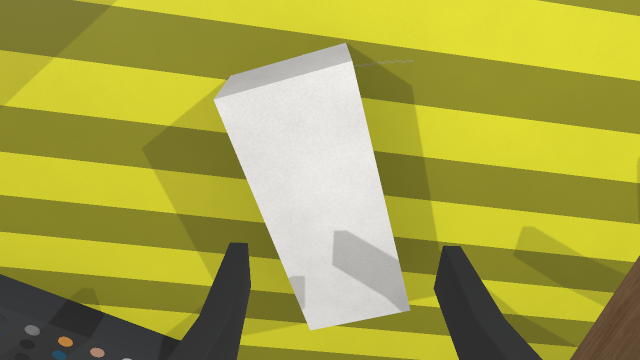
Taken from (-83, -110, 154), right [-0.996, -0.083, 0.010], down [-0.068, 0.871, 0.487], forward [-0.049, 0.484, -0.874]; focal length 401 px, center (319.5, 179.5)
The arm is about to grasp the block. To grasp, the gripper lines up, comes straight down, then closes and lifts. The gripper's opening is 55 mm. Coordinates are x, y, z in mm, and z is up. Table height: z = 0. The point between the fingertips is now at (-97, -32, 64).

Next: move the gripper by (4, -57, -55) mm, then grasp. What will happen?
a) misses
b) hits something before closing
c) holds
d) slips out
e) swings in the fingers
d

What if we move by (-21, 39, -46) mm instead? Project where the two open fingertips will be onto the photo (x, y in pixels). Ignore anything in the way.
(312, 266) and (436, 268)

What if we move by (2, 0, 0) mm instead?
(243, 265) and (431, 267)

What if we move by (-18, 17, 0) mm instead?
(306, 309) and (480, 311)

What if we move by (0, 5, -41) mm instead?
(265, 203) and (406, 205)

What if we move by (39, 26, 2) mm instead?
(123, 327) and (299, 328)
